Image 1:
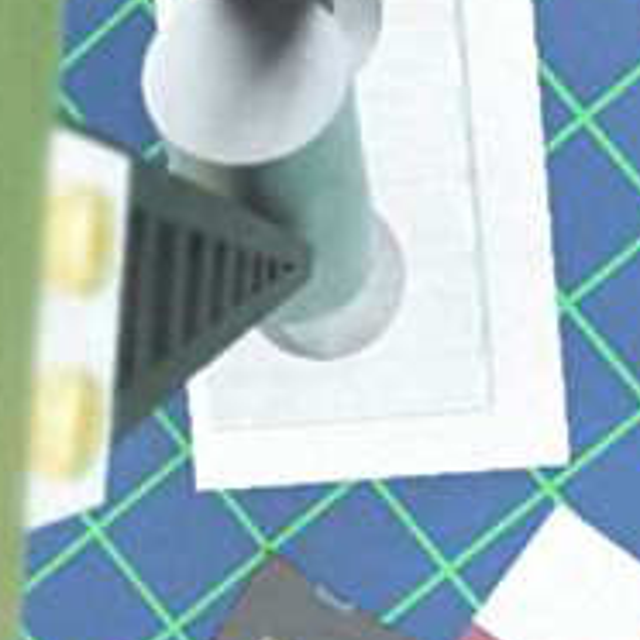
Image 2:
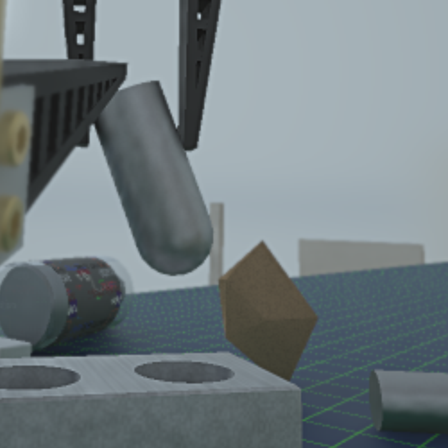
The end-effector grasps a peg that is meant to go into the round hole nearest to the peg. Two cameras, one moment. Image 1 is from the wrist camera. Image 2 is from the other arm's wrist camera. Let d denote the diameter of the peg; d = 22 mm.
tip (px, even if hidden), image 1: (305, 275)
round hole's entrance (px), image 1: (321, 276)
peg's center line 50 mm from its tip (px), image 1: (249, 83)
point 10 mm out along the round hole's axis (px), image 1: (310, 273)
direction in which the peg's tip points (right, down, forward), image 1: [0.08, 0.35, 0.93]
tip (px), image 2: (187, 272)
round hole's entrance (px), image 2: (184, 371)
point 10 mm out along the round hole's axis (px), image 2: (185, 331)
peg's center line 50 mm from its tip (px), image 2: (126, 102)
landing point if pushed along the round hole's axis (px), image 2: (186, 369)
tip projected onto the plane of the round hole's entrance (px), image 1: (332, 282)
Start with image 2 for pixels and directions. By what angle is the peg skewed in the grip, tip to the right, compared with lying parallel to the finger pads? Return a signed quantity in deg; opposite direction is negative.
22
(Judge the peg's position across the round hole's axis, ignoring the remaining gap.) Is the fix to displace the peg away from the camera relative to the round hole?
No
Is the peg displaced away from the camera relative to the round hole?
Yes
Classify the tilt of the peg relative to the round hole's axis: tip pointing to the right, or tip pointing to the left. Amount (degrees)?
right, 22 deg
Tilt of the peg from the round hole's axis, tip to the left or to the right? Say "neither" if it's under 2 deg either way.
right
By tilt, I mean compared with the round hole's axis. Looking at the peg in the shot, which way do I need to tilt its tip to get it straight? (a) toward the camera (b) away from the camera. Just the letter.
a
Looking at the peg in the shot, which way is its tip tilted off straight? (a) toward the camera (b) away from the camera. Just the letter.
b
